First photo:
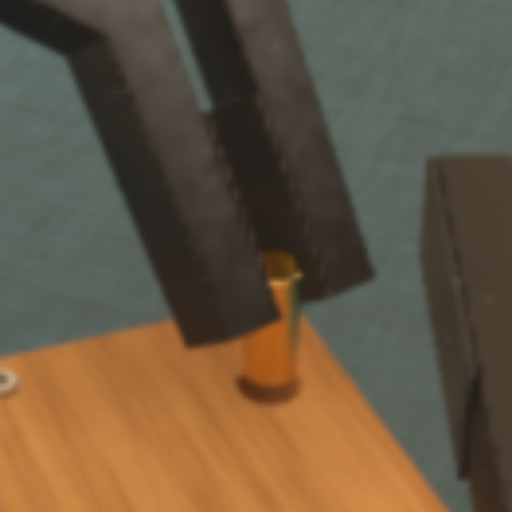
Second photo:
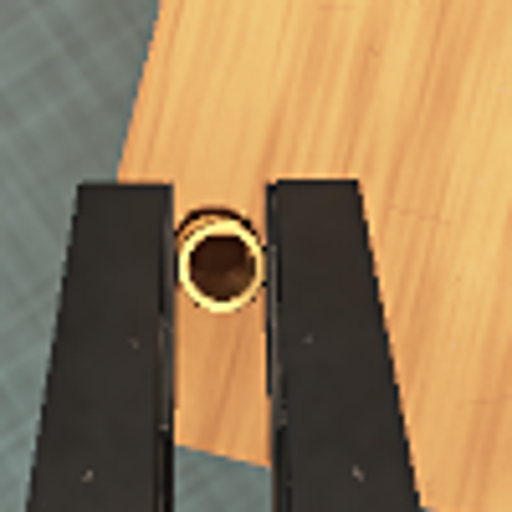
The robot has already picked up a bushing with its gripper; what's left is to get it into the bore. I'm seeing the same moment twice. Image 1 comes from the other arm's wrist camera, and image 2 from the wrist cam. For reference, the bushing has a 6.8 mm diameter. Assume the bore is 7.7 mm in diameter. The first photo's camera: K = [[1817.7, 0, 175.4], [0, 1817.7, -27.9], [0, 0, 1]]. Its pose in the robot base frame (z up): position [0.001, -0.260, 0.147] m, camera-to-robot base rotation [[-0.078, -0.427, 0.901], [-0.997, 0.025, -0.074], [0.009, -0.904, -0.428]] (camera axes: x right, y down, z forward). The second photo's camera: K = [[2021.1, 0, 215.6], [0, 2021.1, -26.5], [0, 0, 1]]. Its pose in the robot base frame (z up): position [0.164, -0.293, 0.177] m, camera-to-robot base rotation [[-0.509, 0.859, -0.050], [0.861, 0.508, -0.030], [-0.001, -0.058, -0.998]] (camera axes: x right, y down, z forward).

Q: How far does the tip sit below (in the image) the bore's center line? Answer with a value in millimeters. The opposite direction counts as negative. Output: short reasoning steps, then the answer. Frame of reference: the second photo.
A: Tip at (214, 257), bore at (214, 254)
Gap along the axis ≈ 2.4 mm
Pushed straight in, it lands at (214, 255)
Its miss has a component of 1.3 px toward the bottom of the picture
Scale that way ≈ 12.15 px/mm
Offset = 1.3 / 12.15 = 0.1 mm
So: 0.1

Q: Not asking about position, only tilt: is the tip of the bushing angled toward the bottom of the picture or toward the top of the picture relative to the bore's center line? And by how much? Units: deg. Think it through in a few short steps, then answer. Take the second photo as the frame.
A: Tip at (214, 257)
10 mm back along its center line: (219, 263)
If it were straight, that would be at (214, 268)
The difference has a component of 5.0 px toward the top of the picture
At about 13.12 px/mm, that's 5.0 / 13.12 = 0.4 mm
Its tail end leans asin(0.4 / 10) = 2° that way, so its tip points toward the bottom of the picture
So: Down, 2°
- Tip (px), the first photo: (269, 366)
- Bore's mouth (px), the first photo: (269, 383)
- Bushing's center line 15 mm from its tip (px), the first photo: (273, 266)
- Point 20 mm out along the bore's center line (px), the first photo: (274, 243)
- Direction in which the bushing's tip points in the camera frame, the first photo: [0.00, 0.88, 0.47]
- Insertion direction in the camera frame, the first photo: [-0.01, 0.90, 0.43]
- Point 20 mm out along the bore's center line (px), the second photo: (214, 276)
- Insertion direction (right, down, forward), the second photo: [0.00, 0.06, 1.00]
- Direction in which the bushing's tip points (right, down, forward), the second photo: [-0.03, 0.10, 0.99]
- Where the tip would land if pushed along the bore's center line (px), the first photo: (269, 382)
